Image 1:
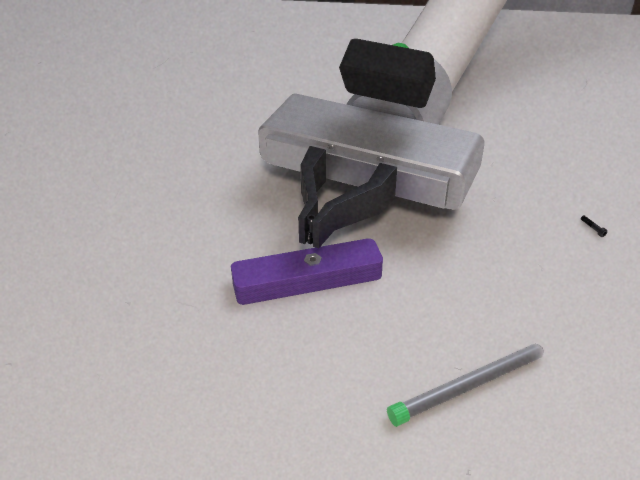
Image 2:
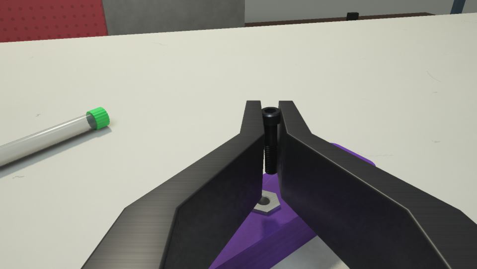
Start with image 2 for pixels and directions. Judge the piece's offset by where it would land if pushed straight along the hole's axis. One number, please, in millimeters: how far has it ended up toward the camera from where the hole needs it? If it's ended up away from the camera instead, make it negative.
+0.8 mm
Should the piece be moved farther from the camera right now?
Yes
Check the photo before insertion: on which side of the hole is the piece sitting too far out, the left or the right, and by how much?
The right, 2.0 mm
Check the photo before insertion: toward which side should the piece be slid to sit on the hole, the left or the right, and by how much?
The left, 2.0 mm
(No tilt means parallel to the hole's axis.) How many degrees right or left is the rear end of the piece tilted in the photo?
4° left.
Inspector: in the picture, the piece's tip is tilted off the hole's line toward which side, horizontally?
Right
